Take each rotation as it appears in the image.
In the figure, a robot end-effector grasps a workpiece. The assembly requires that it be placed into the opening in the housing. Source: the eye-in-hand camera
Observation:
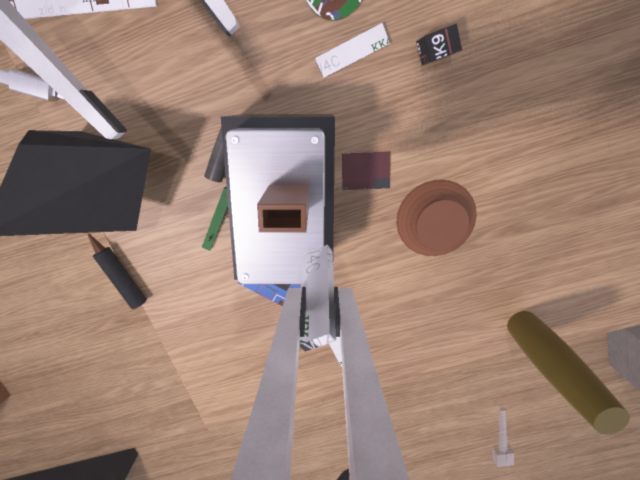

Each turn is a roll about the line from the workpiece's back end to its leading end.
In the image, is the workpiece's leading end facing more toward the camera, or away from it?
away
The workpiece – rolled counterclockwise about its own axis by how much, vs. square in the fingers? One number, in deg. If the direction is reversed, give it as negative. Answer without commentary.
31
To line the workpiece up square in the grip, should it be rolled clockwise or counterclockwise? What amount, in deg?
clockwise, 31°
